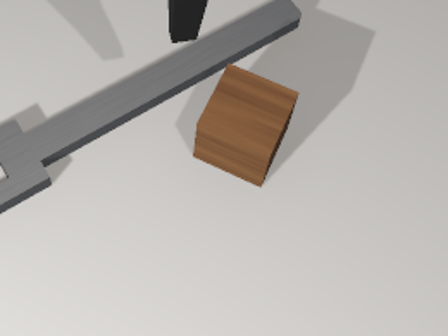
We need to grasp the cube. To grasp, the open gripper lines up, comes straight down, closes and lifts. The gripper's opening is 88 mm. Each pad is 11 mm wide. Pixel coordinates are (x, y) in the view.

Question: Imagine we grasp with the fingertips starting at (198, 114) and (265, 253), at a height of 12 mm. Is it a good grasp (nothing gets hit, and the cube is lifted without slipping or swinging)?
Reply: No.
